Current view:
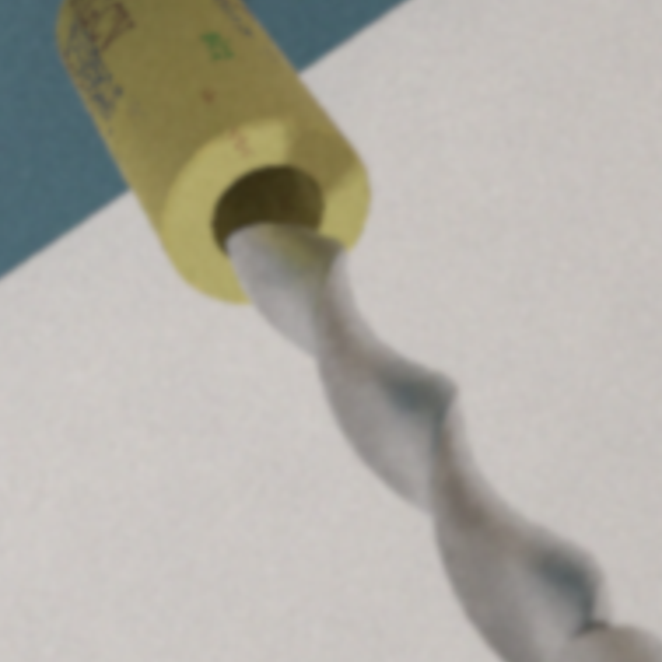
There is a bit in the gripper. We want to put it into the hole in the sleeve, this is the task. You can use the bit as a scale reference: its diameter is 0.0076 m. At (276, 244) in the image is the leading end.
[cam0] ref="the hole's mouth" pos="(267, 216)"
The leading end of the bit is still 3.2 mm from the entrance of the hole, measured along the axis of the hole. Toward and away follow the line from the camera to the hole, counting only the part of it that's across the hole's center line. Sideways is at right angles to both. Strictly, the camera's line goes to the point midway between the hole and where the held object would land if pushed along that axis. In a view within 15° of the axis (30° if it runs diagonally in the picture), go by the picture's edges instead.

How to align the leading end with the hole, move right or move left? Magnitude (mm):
0.6 mm right
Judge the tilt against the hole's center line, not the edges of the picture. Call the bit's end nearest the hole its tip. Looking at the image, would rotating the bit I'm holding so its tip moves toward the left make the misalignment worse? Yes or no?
Yes
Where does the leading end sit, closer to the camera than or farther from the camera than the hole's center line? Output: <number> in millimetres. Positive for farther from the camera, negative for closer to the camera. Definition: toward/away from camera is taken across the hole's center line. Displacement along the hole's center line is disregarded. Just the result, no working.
+0.4
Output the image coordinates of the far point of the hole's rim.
(293, 256)
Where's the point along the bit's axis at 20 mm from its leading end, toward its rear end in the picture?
(381, 386)
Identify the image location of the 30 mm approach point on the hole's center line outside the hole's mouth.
(409, 434)
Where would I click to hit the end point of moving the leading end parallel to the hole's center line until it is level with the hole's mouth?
(263, 224)
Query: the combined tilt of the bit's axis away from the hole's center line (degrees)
3
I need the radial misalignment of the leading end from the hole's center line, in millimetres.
0.7
